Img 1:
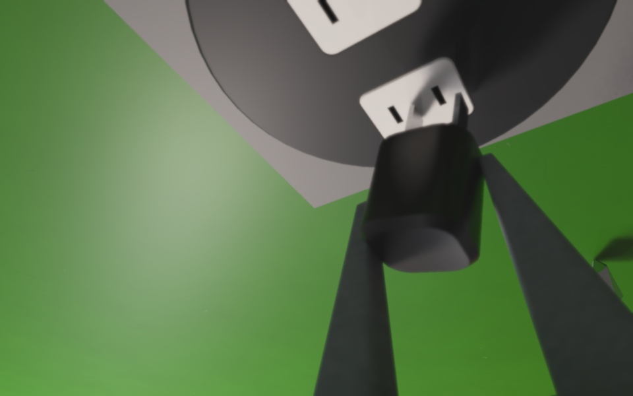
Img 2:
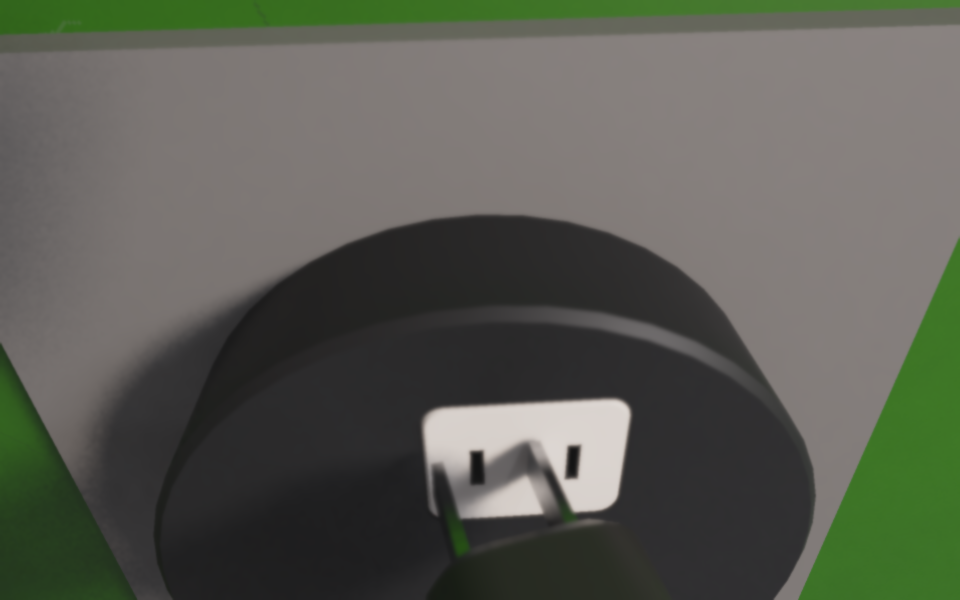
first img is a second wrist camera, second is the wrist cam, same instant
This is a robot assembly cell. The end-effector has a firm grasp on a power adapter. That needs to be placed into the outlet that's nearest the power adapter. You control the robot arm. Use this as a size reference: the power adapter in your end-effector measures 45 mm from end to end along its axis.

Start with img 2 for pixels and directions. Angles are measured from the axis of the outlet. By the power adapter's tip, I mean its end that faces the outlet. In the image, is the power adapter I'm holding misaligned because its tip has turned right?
No
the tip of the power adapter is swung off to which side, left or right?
left
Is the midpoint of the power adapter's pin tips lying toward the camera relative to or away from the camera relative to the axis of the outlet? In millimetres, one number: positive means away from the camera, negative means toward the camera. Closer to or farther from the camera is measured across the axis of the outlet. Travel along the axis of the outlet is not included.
-2.5
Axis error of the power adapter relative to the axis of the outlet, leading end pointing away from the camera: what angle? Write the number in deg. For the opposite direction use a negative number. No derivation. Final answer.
-3
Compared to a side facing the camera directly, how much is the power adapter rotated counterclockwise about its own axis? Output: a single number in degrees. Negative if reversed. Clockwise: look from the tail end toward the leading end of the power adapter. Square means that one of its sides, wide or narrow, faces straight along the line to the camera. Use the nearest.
-14
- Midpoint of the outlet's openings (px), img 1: [416, 105]
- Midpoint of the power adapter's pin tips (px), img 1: [438, 106]
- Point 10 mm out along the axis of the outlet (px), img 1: [419, 129]
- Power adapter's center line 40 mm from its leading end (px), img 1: [419, 231]
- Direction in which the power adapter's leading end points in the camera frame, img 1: [0.26, -0.80, 0.54]
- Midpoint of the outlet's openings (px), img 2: [525, 465]
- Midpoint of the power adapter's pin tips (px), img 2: [485, 466]
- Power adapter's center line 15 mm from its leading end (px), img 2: [523, 569]
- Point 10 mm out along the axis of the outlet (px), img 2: [534, 529]
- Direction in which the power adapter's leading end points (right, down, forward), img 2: [-0.27, -0.56, 0.78]
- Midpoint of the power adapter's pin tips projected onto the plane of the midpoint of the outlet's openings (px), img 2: [484, 456]
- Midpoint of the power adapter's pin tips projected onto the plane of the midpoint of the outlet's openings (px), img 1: [438, 102]
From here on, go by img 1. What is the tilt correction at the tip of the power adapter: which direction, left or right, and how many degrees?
Left, 12°
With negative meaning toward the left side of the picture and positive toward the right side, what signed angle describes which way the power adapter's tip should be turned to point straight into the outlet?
-12°
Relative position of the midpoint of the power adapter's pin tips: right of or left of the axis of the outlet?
Right
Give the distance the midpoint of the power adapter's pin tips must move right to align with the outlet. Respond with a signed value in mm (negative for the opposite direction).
-5.7
